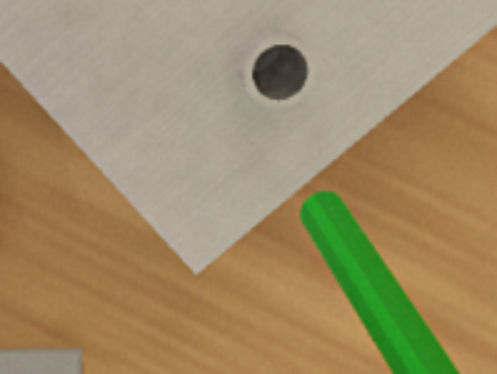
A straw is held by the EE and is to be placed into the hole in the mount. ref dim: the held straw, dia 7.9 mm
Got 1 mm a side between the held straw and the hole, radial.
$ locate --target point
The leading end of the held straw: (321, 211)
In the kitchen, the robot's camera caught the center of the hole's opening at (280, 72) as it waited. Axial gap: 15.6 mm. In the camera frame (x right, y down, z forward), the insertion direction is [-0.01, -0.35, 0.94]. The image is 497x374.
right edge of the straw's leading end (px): (344, 209)
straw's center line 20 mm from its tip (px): (359, 270)
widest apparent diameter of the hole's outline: 58 px
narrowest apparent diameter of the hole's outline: 54 px
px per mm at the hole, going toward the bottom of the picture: 5.7
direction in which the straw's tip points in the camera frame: [-0.13, -0.54, 0.83]
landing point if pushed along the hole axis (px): (304, 187)
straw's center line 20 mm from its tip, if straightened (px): (347, 245)
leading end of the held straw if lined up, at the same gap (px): (296, 88)

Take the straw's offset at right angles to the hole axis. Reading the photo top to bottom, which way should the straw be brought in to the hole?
Toward the top

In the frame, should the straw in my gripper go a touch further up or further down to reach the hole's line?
up

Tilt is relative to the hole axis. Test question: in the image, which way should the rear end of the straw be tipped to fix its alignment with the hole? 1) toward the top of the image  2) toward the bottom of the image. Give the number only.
1

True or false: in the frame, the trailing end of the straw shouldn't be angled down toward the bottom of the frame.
True

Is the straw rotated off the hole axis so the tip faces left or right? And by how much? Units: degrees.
7° left

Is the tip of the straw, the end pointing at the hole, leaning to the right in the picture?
No
